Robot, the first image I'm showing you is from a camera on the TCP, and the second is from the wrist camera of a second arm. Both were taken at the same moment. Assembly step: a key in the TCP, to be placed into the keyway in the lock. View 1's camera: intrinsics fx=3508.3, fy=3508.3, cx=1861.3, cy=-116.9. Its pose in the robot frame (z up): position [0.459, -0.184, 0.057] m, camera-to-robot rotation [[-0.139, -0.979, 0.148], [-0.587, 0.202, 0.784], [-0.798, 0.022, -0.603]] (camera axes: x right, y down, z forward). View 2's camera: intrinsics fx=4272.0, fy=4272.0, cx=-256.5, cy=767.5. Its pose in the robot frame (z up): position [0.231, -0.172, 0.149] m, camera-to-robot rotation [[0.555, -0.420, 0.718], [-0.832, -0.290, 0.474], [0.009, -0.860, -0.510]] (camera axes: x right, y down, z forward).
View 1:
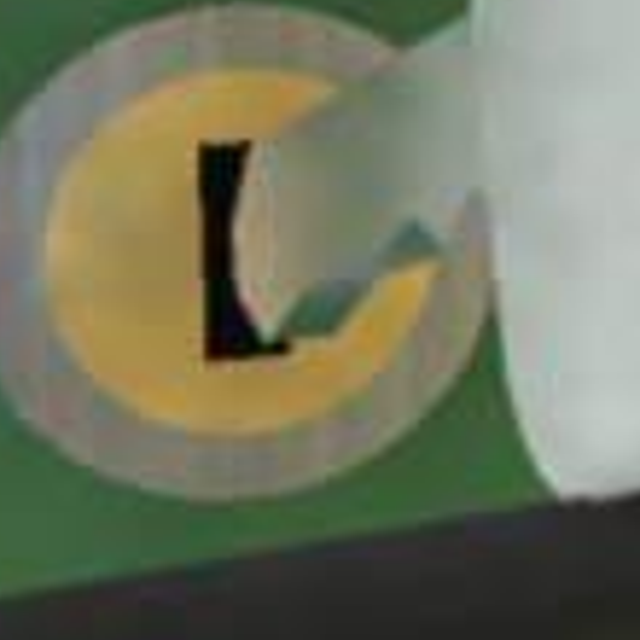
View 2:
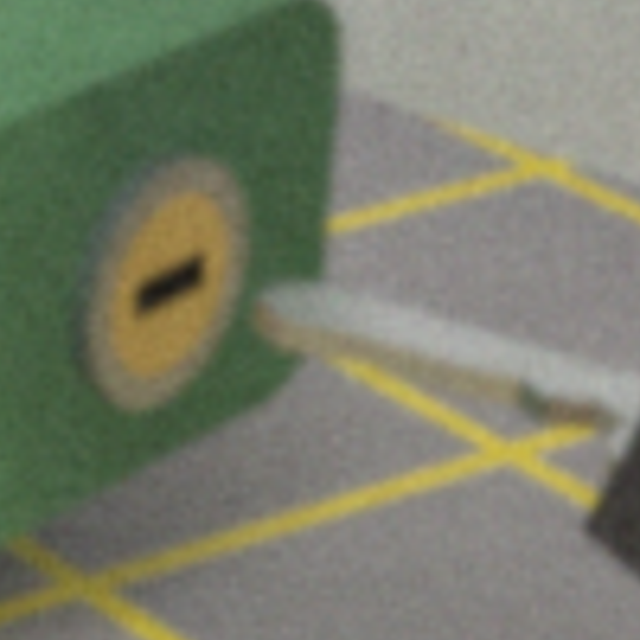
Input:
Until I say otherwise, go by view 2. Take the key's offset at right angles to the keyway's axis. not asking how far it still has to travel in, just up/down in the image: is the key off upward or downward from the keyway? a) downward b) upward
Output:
b
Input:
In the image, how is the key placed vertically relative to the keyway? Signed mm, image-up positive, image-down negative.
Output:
+1 mm
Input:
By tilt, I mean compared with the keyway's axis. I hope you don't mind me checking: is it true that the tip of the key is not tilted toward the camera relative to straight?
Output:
No
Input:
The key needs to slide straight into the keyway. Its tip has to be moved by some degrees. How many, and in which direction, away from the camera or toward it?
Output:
9 degrees, away from the camera.
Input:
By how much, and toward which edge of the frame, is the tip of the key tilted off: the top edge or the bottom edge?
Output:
2° toward the bottom edge
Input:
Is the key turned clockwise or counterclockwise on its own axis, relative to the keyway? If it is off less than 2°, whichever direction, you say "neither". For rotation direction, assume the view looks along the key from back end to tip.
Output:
neither
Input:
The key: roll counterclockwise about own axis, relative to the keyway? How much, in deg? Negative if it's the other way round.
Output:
0
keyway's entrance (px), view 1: (244, 250)
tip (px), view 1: (269, 258)
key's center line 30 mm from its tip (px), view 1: (562, 112)
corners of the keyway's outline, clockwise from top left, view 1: (196, 143), (283, 138), (291, 355), (204, 363)
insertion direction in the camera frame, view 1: [-0.60, 0.06, 0.80]
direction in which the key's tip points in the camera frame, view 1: [-0.62, 0.22, 0.76]
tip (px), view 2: (261, 305)
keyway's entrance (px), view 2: (169, 285)
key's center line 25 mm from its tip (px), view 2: (602, 408)
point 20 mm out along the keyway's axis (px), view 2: (409, 370)
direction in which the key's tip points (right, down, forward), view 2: [-0.84, -0.32, 0.44]
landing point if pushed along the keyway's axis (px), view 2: (170, 273)
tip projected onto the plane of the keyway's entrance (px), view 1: (217, 251)
